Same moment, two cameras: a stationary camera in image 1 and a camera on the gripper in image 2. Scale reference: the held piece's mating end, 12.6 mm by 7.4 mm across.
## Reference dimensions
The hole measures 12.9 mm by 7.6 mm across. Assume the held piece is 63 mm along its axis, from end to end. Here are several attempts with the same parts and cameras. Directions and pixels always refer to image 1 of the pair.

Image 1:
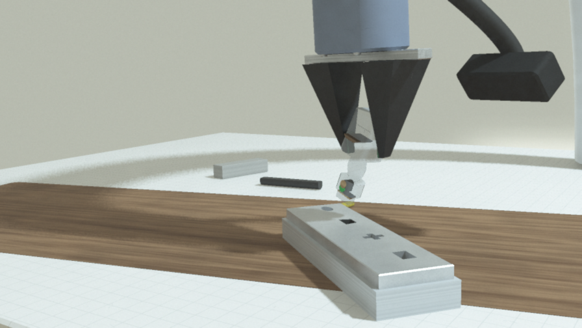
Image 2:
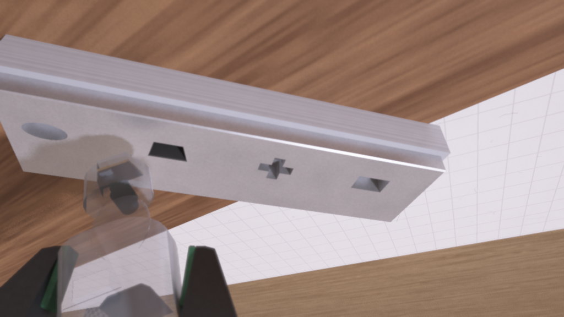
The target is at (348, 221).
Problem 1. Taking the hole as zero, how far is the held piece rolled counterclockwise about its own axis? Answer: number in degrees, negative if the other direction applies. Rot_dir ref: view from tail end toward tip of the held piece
22.2
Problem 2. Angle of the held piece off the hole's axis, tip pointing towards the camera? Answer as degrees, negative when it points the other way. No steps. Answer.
-11.2
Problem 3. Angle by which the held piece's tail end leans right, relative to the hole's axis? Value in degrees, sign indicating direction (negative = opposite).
17.9

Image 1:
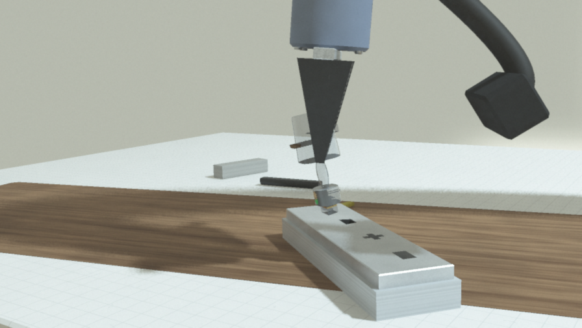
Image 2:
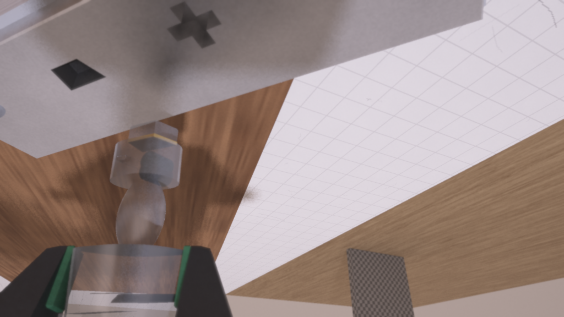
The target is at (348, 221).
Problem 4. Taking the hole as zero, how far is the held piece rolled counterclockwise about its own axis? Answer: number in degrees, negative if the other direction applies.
0.2
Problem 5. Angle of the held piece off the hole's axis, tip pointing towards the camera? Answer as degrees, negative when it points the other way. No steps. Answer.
0.2
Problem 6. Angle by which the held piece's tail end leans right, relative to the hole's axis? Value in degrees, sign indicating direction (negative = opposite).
-10.5

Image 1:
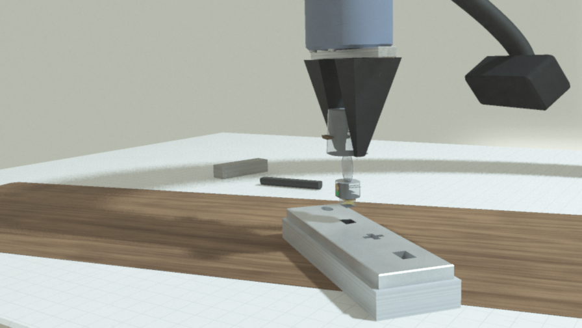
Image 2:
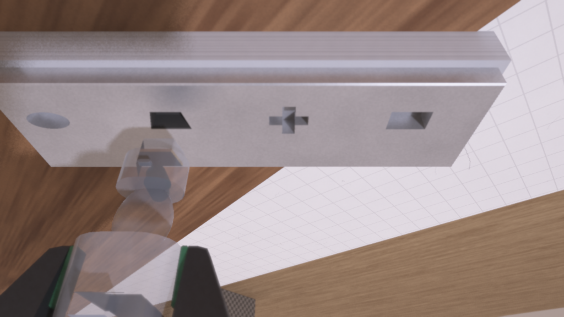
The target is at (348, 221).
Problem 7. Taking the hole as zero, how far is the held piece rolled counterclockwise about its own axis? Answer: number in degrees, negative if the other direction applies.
0.0
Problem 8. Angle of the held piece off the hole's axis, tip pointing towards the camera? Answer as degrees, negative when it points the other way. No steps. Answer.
0.0
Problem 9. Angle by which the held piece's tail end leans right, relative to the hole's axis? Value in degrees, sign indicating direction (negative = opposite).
0.0

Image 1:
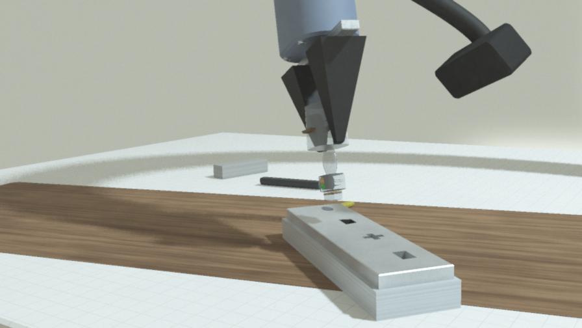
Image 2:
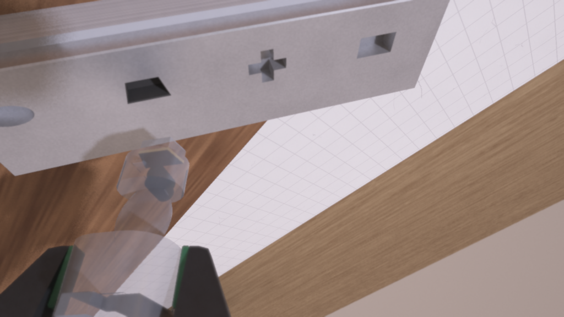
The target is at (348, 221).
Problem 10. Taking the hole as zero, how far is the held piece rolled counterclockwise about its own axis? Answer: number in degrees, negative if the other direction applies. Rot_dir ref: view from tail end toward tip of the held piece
11.8
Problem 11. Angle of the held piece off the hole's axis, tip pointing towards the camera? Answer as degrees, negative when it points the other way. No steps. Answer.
15.7
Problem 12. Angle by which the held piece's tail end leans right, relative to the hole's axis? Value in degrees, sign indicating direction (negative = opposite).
-5.9

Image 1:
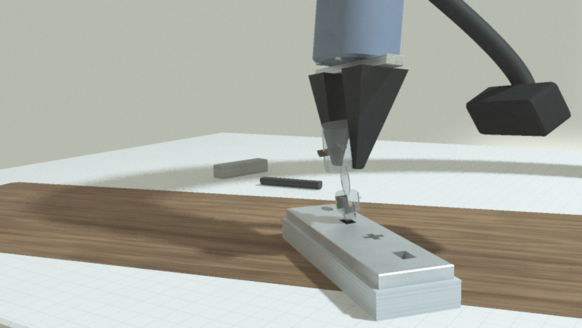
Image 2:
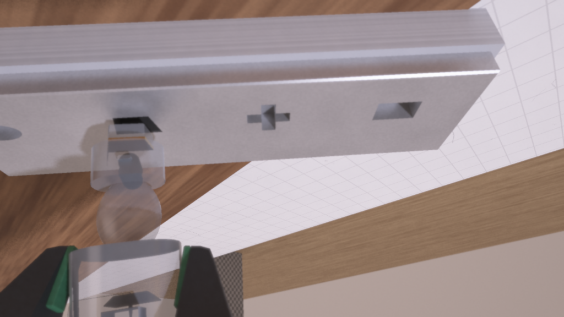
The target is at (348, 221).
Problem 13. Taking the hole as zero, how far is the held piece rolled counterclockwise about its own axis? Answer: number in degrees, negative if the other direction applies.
-11.2
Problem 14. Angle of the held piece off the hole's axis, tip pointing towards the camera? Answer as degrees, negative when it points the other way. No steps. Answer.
-7.5
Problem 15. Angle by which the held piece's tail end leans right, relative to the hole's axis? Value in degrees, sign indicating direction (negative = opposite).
-5.1
